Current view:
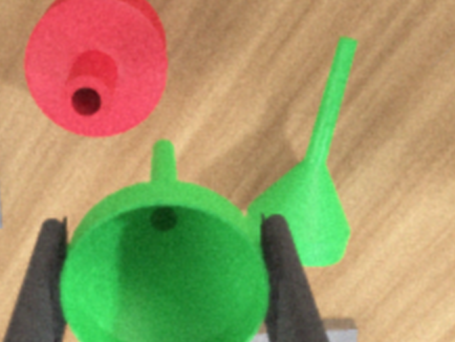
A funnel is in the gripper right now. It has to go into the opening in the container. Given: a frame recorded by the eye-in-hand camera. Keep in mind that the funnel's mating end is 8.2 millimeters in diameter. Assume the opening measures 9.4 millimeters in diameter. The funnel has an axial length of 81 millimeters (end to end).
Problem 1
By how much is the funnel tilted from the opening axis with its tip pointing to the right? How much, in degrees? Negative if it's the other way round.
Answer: 0
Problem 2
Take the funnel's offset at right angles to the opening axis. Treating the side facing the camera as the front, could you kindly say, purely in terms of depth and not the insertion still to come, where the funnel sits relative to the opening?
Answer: Behind it
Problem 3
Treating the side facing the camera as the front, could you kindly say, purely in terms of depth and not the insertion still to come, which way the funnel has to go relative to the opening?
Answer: Toward the front
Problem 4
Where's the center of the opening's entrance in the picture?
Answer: [86, 101]
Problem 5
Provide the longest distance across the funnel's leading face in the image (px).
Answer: 22 px
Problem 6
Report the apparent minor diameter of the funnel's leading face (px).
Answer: 21 px
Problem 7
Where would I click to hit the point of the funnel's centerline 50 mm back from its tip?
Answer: [163, 225]
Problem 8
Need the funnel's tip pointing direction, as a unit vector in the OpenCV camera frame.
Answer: [0.03, -0.46, 0.89]
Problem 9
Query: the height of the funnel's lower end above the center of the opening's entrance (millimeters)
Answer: 19.7 mm
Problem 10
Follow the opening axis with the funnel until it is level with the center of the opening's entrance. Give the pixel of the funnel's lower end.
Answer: [163, 127]
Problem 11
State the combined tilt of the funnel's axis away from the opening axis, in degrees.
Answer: 0 degrees
